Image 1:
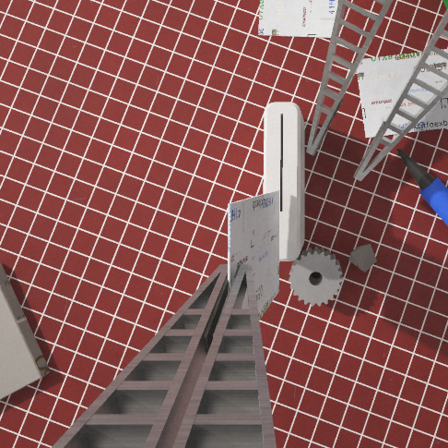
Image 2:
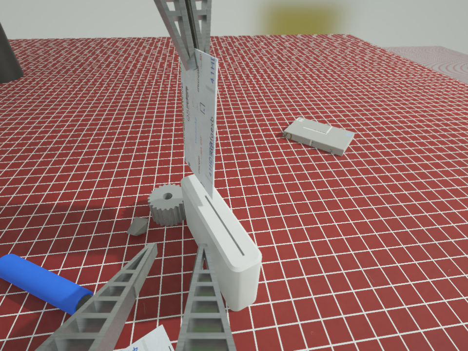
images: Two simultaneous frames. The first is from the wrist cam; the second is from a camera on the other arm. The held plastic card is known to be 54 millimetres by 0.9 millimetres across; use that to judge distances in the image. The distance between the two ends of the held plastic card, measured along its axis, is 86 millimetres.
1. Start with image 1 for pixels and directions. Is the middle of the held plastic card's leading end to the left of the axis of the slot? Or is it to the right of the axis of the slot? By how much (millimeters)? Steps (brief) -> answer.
Tip at [278, 240], slot at [281, 162]
Gap along the axis ≈ 3.9 mm
Pushed straight in, it lands at [279, 239]
Its miss has a component of 1.5 px left
Scale that way ≈ 1.81 px/mm
Offset = 1.5 / 1.81 = 0.8 mm
Final answer: 0.8 mm left

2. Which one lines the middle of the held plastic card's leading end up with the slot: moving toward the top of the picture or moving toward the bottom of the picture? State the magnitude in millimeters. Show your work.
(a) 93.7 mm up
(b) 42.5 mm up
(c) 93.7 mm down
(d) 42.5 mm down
Tip at [278, 240], slot at [281, 162]
Gap along the axis ≈ 3.9 mm
Pushed straight in, it lands at [279, 239]
Its miss has a component of 77.3 px toward the bottom of the picture
Scale that way ≈ 1.82 px/mm
Offset = 77.3 / 1.82 = 42.5 mm
Final answer: b

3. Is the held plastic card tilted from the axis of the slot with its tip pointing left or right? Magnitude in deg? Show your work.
Tip at [278, 240]
50 mm back along its center line: [255, 260]
If it were straight, that would be at [265, 255]
The difference has a component of 10.3 px left
At about 2.36 px/mm, that's 10.3 / 2.36 = 4.4 mm
Its back end leans asin(4.4 / 50) = 5° that way, so its tip points right
Final answer: 5° right

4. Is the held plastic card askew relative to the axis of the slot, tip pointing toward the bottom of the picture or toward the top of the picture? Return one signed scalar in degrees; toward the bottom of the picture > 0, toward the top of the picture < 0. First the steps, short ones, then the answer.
Tip at [278, 240]
50 mm back along its center line: [255, 260]
If it were straight, that would be at [265, 255]
The difference has a component of 5.5 px toward the bottom of the picture
At about 2.4 px/mm, that's 5.5 / 2.4 = 2.3 mm
Its back end leans asin(2.3 / 50) = 3° that way, so its tip points toward the top of the picture
Final answer: -3

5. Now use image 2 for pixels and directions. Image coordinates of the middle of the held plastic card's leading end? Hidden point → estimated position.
[197, 178]

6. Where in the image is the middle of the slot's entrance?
[222, 222]

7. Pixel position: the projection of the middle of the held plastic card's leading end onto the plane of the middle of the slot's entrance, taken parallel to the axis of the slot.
[198, 182]

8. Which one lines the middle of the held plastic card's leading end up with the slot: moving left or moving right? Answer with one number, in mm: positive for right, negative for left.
14.5

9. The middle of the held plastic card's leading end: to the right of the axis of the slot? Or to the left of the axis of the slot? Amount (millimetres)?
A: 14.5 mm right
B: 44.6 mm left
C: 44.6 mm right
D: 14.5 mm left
D
